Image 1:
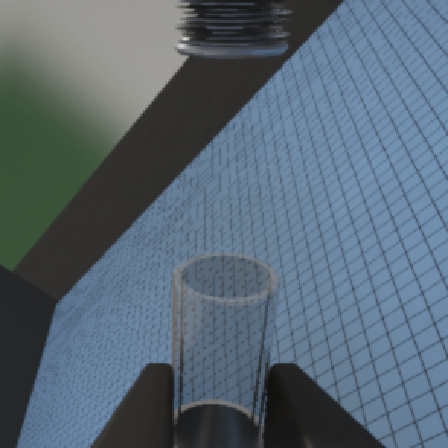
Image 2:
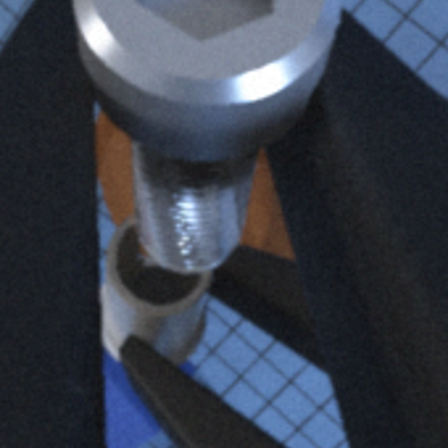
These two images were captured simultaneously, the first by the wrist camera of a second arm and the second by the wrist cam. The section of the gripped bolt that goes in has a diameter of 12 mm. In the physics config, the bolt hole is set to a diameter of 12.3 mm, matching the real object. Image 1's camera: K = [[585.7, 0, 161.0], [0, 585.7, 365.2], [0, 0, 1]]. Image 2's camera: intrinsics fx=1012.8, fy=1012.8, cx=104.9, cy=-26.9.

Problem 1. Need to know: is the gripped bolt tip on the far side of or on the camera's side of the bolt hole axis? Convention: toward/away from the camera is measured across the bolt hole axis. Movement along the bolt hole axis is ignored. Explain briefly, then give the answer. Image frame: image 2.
Image 2: tip at (188, 221), bolt hole at (160, 259)
Image 1: tip at (230, 51), bolt hole at (226, 275)
Let g be the gap along the axis, d the offset away from image 2's camera, and s the offset to the right in image 2
s ≈ 2.6 mm
In image 2 it looks 4.5 mm out along the axis: 0.28 g + 0.96 d - 0.03 s = 4.5
In image 1 it looks 22.7 mm out along the axis: 0.88 g + 0.25 d - 0.4 s = 22.7
Solving: g = 27.9 mm, d = -3.4 mm
Answer: Camera's side
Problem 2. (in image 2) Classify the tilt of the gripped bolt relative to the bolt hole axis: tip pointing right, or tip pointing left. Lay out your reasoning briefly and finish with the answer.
Tip at (188, 221)
30 mm back along its center line: (197, 104)
If it were straight, that would be at (212, 110)
The difference has a component of 16.3 px left
At about 11.78 px/mm, that's 16.3 / 11.78 = 1.4 mm
Its back end leans asin(1.4 / 30) = 3° that way, so its tip points right
Answer: Right
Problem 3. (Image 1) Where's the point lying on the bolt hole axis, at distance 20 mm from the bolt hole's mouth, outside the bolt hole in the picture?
(238, 121)
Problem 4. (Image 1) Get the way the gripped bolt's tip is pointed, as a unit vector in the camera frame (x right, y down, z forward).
[0.01, 0.83, 0.56]
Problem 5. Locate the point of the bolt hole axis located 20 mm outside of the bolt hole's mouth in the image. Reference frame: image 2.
(167, 211)
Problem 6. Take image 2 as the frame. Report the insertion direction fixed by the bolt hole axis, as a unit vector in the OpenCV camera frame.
[0.00, 0.52, 0.85]
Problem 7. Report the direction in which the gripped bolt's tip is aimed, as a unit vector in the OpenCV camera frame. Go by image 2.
[0.05, 0.54, 0.84]
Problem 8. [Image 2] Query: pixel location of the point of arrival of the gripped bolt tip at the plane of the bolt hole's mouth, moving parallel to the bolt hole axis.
(174, 286)
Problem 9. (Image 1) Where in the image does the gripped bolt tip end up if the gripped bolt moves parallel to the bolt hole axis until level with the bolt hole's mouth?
(215, 288)
